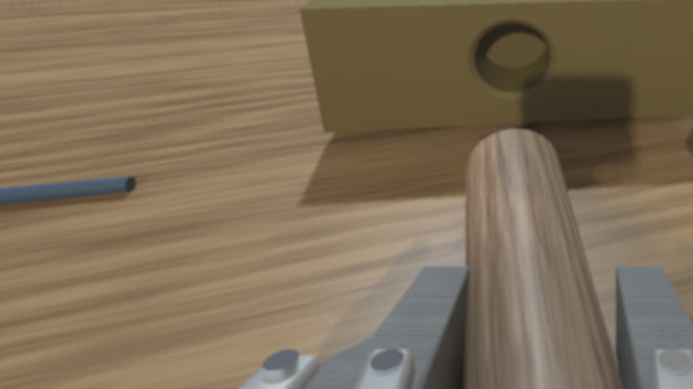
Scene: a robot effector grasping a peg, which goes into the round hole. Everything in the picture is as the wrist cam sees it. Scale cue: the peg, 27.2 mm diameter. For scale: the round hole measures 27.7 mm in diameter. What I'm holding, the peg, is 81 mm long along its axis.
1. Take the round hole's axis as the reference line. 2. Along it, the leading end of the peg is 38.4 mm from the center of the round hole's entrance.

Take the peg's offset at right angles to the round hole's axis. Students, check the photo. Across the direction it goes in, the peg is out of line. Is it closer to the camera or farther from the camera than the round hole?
Farther

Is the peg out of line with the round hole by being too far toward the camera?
No

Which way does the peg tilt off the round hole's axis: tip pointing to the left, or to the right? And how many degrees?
Left, 5.4°

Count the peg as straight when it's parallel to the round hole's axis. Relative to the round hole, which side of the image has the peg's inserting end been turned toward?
Left
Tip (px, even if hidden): (512, 164)
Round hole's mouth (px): (512, 60)
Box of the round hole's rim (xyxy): [473, 25, 550, 94]
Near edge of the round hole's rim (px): (513, 25)
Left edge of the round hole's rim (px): (473, 60)
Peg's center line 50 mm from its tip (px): (532, 311)
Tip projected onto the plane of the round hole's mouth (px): (513, 101)
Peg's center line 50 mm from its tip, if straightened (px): (508, 315)
